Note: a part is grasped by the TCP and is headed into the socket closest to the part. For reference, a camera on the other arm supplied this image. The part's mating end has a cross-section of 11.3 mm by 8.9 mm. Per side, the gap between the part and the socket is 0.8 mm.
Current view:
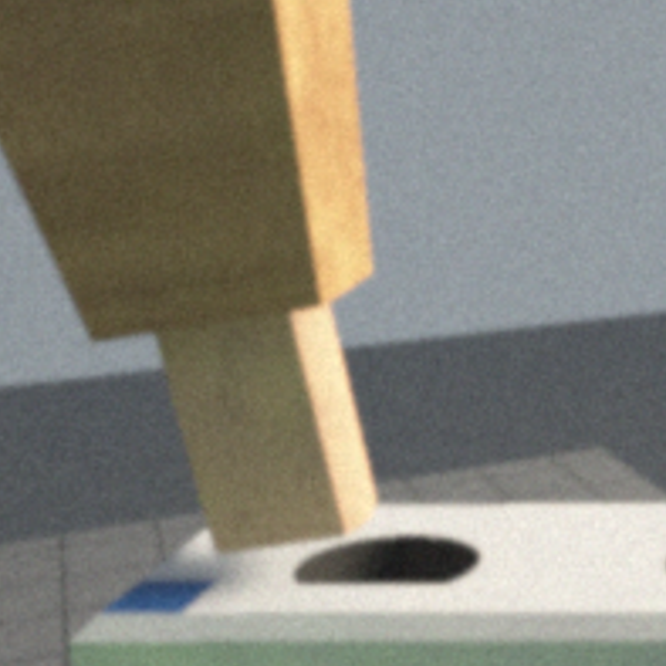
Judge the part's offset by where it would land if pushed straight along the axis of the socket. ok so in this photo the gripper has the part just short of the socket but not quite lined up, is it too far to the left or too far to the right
too far to the left
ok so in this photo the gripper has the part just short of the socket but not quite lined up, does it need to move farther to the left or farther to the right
farther to the right
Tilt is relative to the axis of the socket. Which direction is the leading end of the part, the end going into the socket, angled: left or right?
right
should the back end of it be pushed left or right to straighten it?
right
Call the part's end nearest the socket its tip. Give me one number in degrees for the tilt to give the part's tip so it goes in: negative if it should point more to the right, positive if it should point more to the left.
+9°
